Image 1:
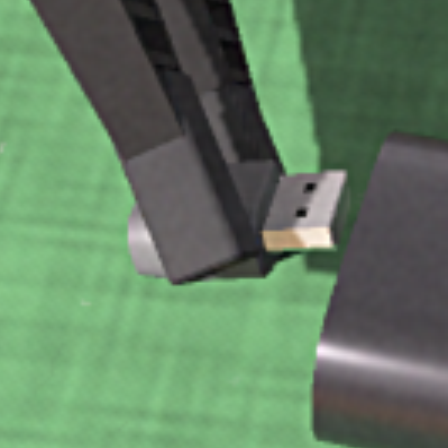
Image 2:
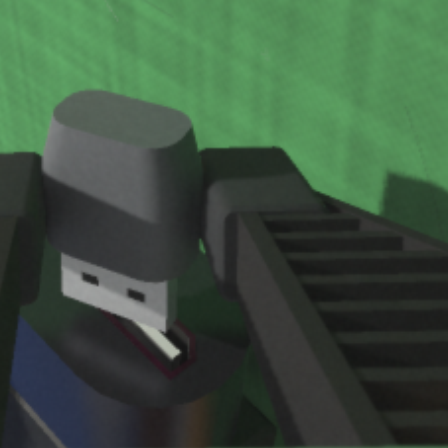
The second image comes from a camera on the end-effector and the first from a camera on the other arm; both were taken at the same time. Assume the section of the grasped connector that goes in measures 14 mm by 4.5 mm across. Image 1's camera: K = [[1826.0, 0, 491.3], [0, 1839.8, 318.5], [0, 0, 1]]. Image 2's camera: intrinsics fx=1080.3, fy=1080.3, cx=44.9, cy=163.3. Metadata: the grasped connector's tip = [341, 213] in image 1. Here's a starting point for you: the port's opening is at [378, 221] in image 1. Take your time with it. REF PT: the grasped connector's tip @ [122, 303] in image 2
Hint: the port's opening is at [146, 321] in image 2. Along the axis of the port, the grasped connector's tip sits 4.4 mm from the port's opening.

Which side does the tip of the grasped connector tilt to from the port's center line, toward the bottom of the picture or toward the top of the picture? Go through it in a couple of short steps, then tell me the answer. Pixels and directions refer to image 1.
Tip at [341, 213]
20 mm back along its center line: [191, 222]
If it were straight, that would be at [193, 184]
The difference has a component of 38.0 px toward the bottom of the picture
At about 7.74 px/mm, that's 38.0 / 7.74 = 4.9 mm
Its back end leans asin(4.9 / 20) = 14° that way, so its tip points toward the top of the picture
Answer: up
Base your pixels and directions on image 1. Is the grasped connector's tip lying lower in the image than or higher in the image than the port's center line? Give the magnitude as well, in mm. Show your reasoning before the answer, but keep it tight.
Tip at [341, 213], port at [378, 221]
Gap along the axis ≈ 4.4 mm
Pushed straight in, it lands at [374, 219]
Its miss has a component of 0.9 px toward the top of the picture
Scale that way ≈ 7.8 px/mm
Offset = 0.9 / 7.8 = 0.1 mm
Answer: 0.1 mm higher
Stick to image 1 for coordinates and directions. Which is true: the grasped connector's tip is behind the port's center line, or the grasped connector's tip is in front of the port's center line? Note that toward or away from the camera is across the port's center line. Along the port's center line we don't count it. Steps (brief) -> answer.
Image 1: tip at [341, 213], port at [378, 221]
Image 2: tip at [122, 303], port at [146, 321]
Let g be the gap along the axis, d the offset away from image 1's camera, and s the offset downward in image 1
s ≈ -0.1 mm
In image 1 it looks 4.9 mm out along the axis: 0.98 g - 0.19 d = 4.9
In image 2 it looks -3.0 mm across the axis (right is positive): 0.99 d - 0.13 s = -3.0
Solving: g = 4.4 mm, d = -3.0 mm
Answer: in front
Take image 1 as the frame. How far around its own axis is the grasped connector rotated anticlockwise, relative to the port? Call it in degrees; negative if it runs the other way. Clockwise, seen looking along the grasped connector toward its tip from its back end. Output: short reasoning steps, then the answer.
Across its tip, its midline runs from [338, 198] to [344, 228]
Matched to the port, that would run from [337, 202] to [345, 223]
So it's rolled about 21° anticlockwise
Answer: 21
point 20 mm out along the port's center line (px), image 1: [231, 192]
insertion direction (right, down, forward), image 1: [0.97, 0.19, -0.12]
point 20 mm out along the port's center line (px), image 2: [149, 219]
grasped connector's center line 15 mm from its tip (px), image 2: [121, 202]
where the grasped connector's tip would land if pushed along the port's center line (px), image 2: [121, 324]
